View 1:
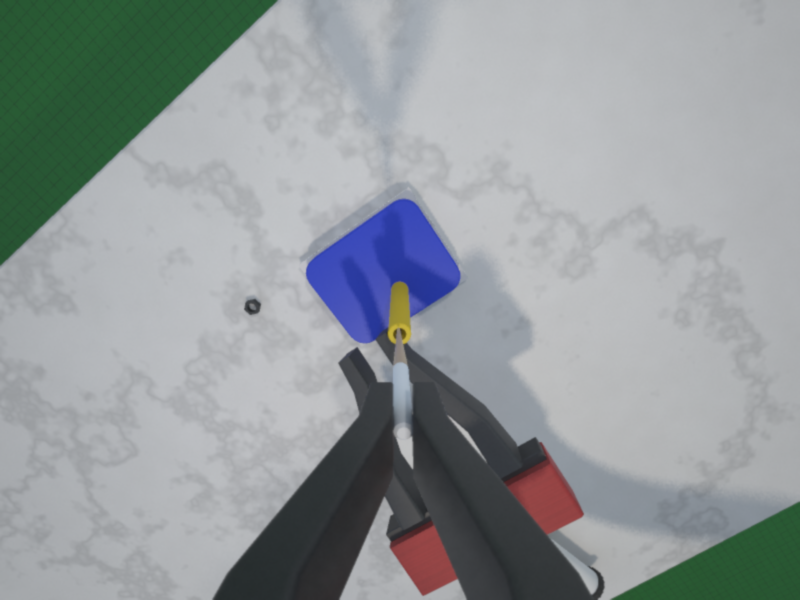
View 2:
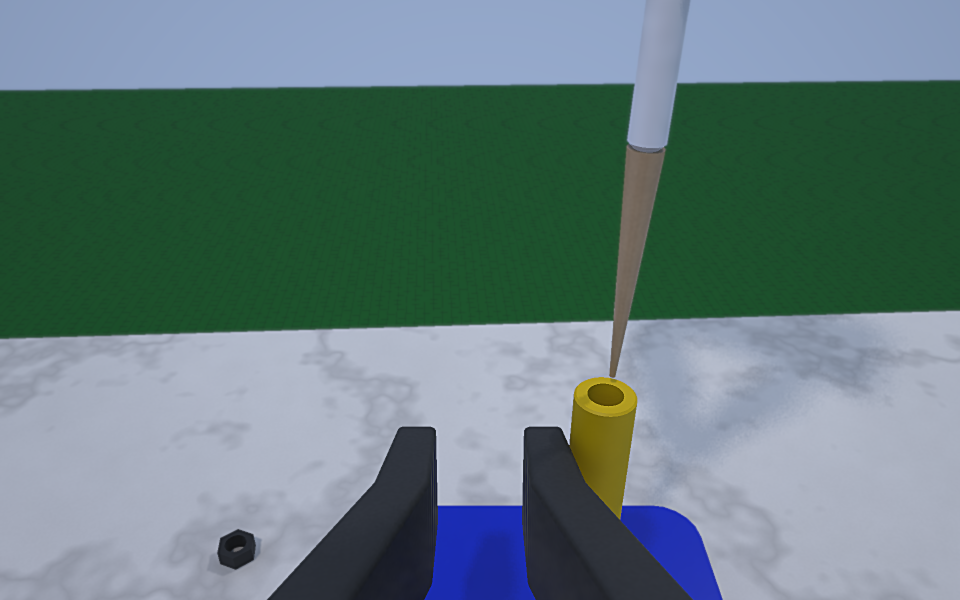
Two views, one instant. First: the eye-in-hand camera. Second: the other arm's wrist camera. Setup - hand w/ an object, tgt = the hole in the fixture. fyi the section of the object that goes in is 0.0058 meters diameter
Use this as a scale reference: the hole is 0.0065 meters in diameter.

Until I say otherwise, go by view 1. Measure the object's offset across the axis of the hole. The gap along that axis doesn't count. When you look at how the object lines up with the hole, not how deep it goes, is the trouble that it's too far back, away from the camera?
No
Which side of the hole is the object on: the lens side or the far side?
the lens side
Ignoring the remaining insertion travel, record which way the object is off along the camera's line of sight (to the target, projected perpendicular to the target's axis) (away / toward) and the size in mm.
Toward, 3.6 mm
